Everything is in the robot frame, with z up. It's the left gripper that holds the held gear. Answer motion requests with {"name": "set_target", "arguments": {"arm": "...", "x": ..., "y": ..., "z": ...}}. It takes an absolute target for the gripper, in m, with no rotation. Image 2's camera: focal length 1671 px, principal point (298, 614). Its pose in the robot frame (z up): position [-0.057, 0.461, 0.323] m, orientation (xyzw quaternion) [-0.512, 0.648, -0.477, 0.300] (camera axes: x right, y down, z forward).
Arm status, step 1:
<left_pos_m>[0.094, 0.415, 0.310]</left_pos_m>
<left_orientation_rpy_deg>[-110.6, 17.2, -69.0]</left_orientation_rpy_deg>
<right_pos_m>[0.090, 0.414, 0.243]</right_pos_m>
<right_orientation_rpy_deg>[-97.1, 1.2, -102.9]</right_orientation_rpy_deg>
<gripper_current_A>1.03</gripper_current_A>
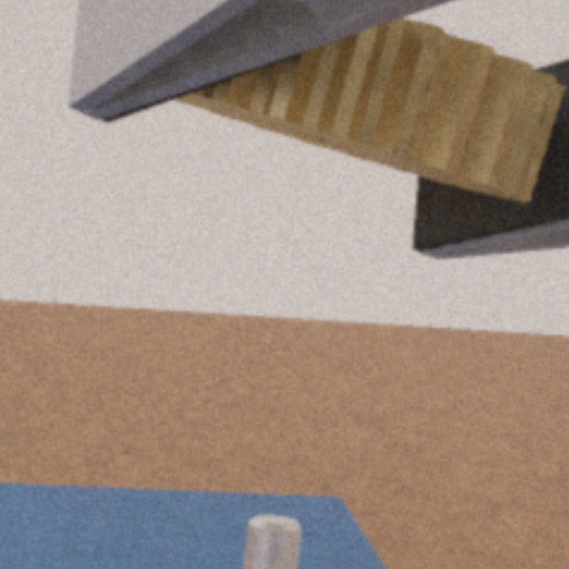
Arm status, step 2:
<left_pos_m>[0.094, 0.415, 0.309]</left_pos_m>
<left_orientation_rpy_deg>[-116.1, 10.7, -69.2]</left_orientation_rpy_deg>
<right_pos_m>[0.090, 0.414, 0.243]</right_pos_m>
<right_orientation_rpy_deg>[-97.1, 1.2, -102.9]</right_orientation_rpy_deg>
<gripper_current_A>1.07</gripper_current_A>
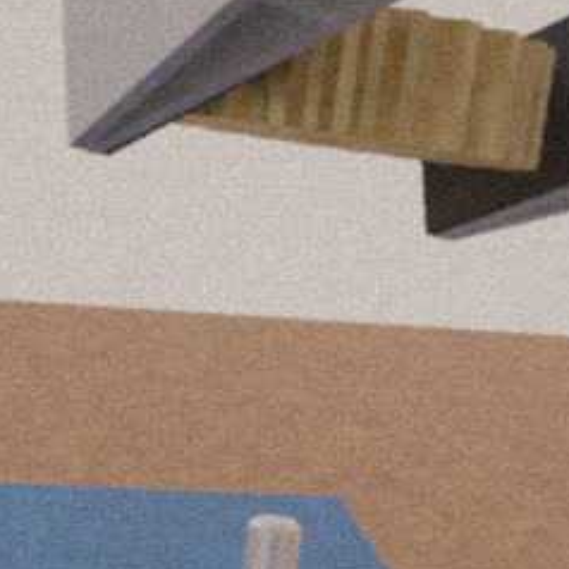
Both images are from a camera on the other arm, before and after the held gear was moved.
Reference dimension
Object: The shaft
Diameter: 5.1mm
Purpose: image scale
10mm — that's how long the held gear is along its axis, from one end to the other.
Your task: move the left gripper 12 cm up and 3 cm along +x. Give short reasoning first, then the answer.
Now at [0.094, 0.415, 0.309]
Move by [0.030, 0.000, 0.120]
x: 0.094 + 0.030 = 0.124
y: 0.415 + 0.000 = 0.415
z: 0.309 + 0.120 = 0.429
Final answer: {"name": "set_target", "arguments": {"arm": "left", "x": 0.124, "y": 0.415, "z": 0.429}}
